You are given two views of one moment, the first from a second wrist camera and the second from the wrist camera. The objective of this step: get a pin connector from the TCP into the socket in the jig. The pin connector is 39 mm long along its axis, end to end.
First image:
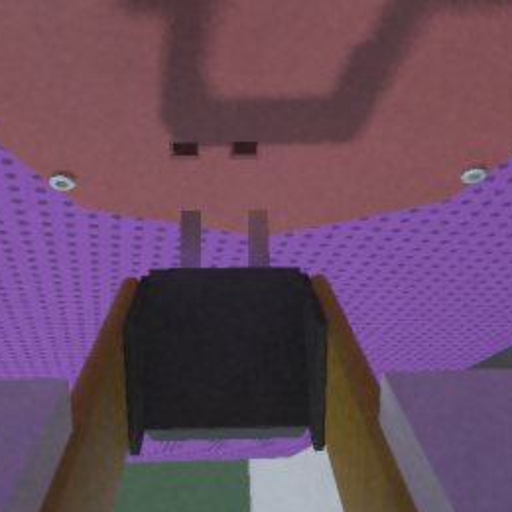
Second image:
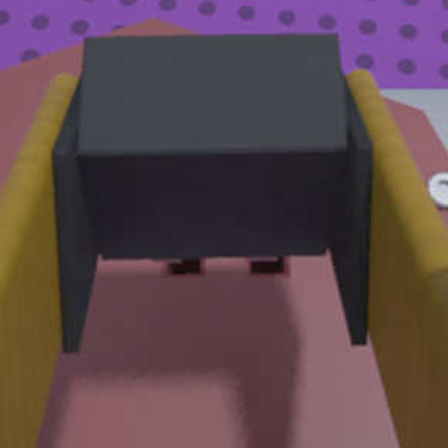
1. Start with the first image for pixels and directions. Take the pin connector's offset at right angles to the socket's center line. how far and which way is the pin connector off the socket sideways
1.2 mm right
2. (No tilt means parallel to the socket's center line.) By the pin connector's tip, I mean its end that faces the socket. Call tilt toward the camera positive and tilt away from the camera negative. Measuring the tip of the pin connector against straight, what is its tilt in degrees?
+2°
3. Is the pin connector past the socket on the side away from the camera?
No
